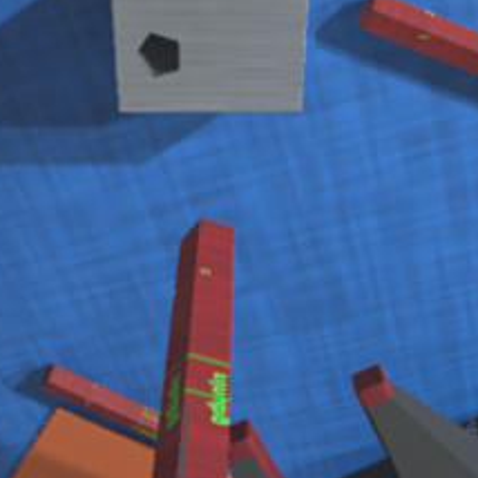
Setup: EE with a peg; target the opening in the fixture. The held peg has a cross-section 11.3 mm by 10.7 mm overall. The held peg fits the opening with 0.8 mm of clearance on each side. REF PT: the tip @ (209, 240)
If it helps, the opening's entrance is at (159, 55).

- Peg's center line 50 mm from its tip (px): (197, 416)
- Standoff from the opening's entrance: 87.7 mm
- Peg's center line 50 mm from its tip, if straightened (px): (208, 416)
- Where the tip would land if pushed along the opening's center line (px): (211, 71)
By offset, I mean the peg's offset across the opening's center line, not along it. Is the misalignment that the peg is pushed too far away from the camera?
Yes
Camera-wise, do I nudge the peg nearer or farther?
nearer
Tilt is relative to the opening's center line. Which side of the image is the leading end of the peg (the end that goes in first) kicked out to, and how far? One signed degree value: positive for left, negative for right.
-2°
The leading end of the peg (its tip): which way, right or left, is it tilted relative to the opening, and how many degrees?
Right, 2°
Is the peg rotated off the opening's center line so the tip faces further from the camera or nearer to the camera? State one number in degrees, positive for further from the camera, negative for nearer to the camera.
0
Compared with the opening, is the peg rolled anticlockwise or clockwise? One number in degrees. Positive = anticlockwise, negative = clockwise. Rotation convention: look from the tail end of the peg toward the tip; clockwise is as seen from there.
0
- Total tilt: 2°
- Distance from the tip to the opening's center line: 15.1 mm
